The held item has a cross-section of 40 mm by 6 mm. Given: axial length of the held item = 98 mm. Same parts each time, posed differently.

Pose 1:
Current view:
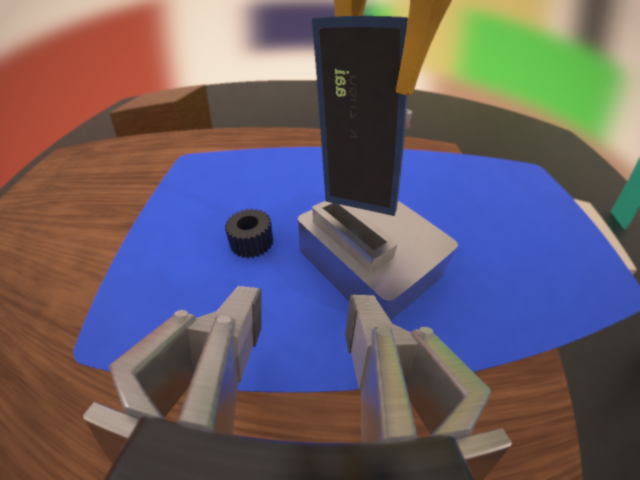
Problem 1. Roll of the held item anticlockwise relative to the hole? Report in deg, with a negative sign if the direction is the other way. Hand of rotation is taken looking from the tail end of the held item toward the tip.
29
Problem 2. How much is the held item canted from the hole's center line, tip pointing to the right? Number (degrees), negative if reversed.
5
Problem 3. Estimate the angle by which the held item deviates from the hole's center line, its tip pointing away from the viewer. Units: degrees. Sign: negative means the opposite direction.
0
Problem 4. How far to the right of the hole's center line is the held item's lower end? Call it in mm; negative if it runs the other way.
3.0
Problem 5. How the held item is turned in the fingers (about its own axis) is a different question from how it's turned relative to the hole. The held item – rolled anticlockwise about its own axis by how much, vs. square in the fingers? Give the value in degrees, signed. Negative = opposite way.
21
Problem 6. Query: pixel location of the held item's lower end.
[360, 206]
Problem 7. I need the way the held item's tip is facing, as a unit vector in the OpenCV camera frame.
[0.07, 0.73, 0.68]

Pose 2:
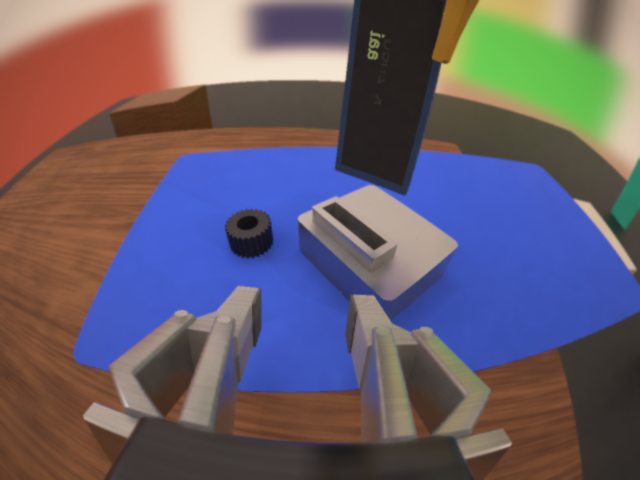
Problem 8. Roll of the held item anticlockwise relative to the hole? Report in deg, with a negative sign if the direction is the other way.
23
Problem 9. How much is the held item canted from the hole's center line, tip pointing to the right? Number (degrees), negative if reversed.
-3
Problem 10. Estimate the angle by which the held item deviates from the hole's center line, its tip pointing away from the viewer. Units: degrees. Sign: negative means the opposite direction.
-1
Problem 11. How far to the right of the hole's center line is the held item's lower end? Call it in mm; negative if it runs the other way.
6.6
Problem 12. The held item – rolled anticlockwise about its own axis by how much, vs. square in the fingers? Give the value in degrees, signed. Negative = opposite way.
23
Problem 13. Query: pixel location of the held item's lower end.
[371, 180]
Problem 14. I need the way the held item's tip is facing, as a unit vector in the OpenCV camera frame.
[-0.07, 0.72, 0.69]

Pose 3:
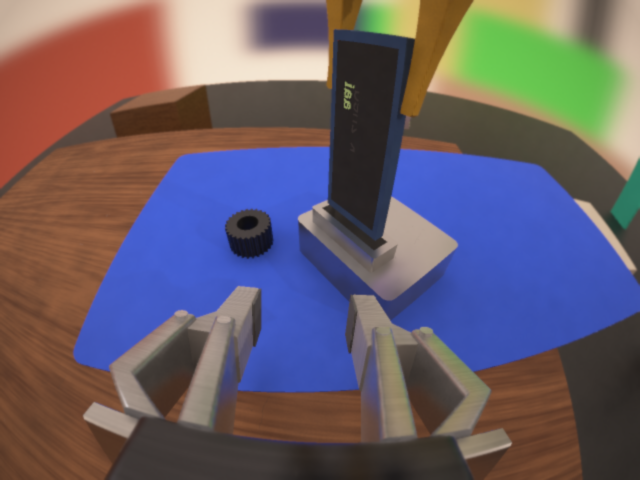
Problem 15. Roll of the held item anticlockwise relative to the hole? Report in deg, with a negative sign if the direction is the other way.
0
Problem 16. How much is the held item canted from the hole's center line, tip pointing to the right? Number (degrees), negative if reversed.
0
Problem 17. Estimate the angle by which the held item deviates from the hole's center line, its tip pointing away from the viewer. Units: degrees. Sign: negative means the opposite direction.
0
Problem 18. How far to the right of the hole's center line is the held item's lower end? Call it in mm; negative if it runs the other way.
0.0
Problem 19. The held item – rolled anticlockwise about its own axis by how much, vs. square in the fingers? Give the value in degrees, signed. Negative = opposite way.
0
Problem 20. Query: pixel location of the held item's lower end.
[353, 219]
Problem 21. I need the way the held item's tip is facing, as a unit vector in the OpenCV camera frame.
[-0.02, 0.72, 0.69]

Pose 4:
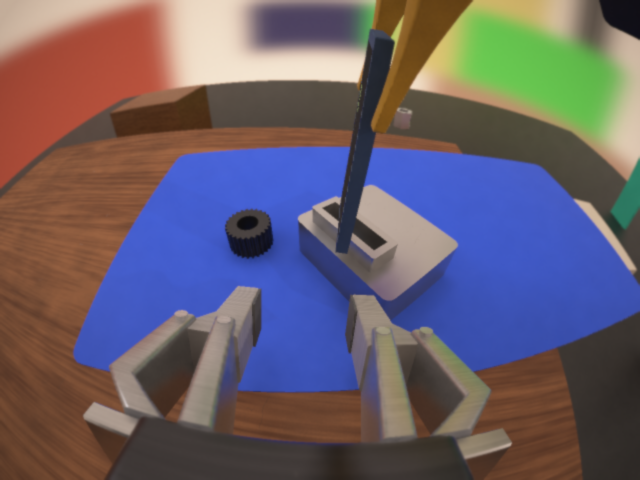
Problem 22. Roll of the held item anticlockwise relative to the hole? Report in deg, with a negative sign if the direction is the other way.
-43
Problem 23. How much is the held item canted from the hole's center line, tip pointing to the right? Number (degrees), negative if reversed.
-5
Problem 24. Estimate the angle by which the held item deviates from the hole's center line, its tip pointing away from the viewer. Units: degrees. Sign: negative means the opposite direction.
3
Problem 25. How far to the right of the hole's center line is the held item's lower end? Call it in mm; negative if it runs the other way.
-5.2
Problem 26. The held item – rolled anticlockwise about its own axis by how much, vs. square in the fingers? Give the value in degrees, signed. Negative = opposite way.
-6
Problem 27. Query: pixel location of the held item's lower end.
[343, 225]
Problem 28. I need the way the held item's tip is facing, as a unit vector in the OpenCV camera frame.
[-0.09, 0.67, 0.74]
